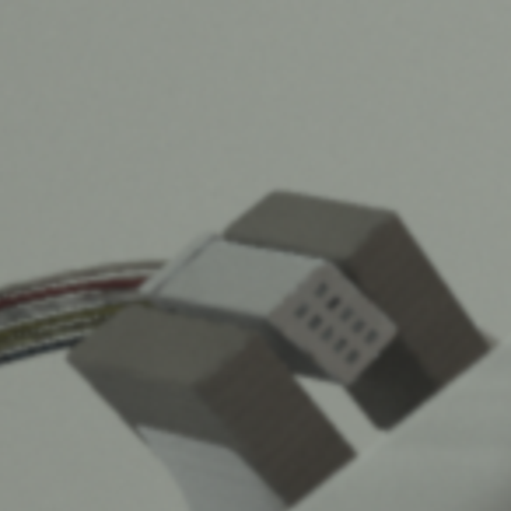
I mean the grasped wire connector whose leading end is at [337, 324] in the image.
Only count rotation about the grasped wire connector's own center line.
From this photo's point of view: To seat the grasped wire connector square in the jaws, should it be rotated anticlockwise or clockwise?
Clockwise
